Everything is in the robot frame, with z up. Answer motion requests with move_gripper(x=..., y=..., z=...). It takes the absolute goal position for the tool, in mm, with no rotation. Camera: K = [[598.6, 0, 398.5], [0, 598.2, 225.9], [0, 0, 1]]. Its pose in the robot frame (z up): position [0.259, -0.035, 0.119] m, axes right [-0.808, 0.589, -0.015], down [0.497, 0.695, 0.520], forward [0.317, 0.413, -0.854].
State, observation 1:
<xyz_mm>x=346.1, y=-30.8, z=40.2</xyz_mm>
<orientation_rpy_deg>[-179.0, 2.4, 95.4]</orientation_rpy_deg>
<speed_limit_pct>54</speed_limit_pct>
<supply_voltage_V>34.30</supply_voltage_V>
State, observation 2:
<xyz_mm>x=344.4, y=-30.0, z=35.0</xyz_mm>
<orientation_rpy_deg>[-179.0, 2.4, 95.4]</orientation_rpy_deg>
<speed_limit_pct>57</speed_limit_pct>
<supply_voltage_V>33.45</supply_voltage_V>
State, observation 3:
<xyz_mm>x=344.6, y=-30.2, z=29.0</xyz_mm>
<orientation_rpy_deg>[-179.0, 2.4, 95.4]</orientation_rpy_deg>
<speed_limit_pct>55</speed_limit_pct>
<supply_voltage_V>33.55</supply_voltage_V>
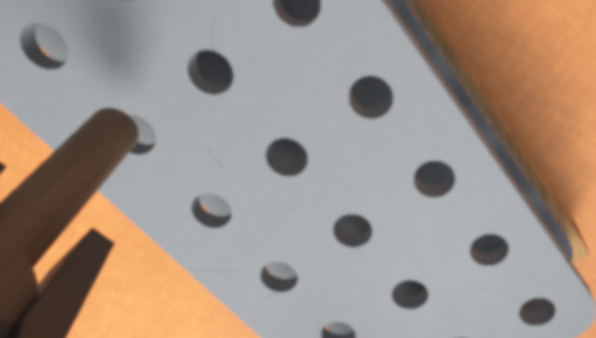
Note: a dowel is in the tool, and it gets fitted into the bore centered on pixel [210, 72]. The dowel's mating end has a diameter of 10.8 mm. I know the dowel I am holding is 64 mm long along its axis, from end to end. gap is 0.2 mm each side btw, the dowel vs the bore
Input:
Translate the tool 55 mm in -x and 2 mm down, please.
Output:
move_gripper(x=289.6, y=-30.2, z=27.0)
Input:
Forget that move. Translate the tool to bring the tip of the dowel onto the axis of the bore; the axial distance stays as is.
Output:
move_gripper(x=324.4, y=-25.9, z=29.0)
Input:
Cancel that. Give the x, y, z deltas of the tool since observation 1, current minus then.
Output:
x=-1.5, y=0.6, z=-11.2
